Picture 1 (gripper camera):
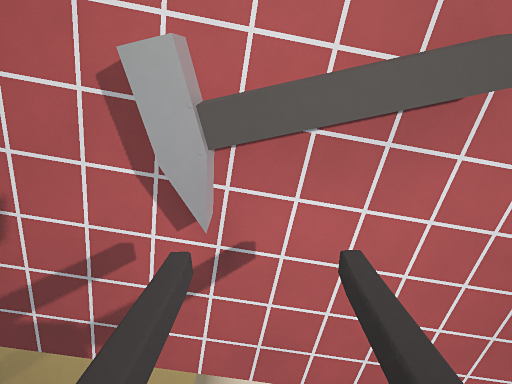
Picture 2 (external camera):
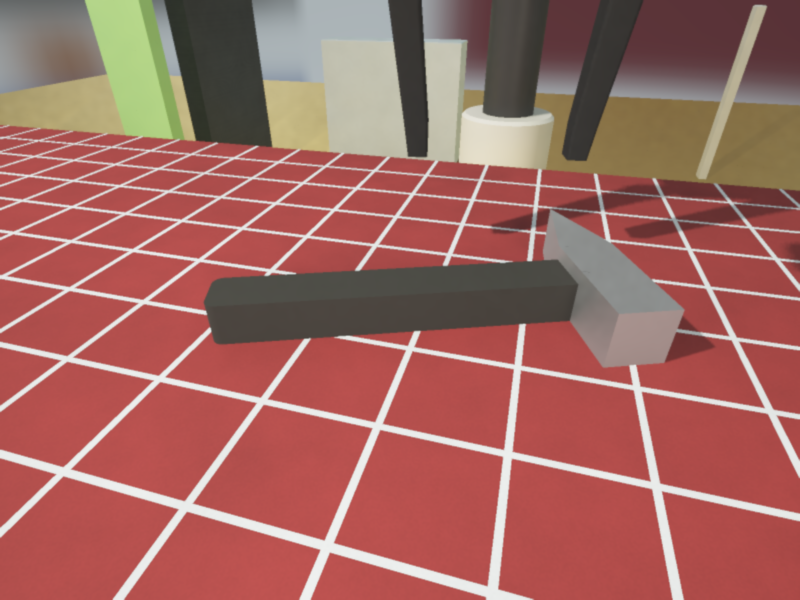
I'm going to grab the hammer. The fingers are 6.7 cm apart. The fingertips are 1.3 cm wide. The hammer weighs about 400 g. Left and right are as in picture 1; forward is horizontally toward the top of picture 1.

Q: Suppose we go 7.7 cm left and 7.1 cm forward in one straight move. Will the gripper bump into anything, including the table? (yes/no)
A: no
